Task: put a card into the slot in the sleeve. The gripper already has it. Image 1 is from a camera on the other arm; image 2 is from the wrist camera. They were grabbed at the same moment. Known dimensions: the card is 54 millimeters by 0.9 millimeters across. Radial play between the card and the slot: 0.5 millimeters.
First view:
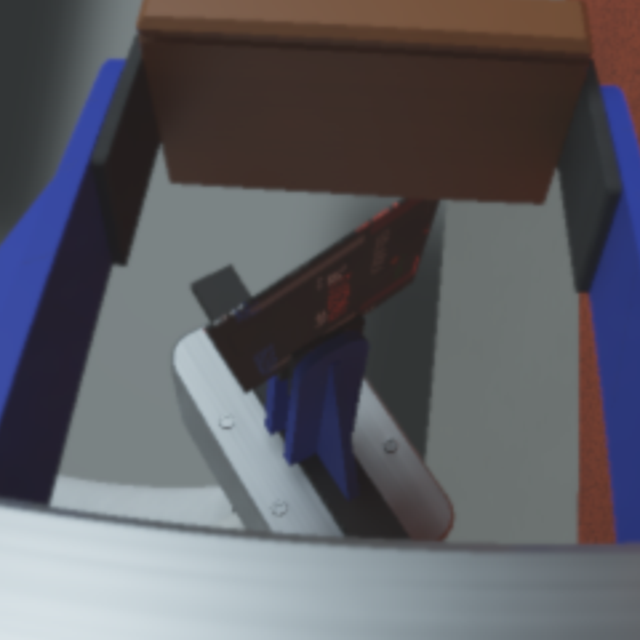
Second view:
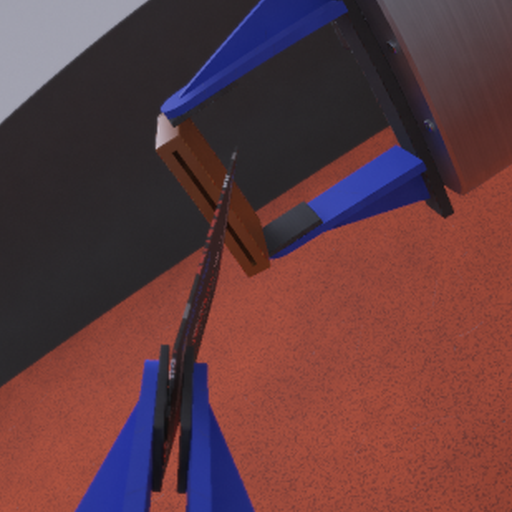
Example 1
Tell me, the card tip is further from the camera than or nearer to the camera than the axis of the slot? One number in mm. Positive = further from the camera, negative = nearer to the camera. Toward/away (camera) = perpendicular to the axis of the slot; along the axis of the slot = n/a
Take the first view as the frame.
-5.1
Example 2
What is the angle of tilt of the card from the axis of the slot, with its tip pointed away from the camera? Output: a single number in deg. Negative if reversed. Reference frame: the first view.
-15
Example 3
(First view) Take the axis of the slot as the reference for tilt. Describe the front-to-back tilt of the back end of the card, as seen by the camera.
Leaning away from the camera
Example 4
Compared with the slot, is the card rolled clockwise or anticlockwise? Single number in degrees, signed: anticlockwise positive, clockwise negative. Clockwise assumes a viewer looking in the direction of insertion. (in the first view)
-39
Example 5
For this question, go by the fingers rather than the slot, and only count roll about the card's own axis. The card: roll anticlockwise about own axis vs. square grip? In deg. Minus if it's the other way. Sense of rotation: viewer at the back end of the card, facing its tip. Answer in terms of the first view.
-2
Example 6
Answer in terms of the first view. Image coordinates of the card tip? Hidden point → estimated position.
[329, 248]
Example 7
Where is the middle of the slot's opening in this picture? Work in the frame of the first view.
[358, 171]
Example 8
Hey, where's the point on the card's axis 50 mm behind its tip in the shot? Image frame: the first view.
[329, 308]
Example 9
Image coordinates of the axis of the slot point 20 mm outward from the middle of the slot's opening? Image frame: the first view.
[354, 233]
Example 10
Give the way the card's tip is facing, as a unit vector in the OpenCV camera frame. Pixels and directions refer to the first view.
[-0.03, -0.41, -0.91]
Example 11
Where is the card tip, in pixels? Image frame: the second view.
[226, 216]
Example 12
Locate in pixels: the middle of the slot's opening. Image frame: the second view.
[217, 210]
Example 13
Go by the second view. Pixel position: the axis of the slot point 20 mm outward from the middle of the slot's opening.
[220, 238]
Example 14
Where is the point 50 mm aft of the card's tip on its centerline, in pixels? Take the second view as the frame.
[197, 320]
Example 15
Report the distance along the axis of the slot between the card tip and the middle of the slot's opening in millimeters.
17.0 mm
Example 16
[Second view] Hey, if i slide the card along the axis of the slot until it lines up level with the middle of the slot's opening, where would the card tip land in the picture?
[223, 194]
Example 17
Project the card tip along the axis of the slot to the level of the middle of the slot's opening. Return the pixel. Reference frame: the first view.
[330, 196]
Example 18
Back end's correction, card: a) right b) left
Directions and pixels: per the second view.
a
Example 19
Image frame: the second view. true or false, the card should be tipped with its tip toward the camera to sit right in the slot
false
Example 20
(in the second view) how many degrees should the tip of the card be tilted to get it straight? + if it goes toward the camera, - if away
-6°
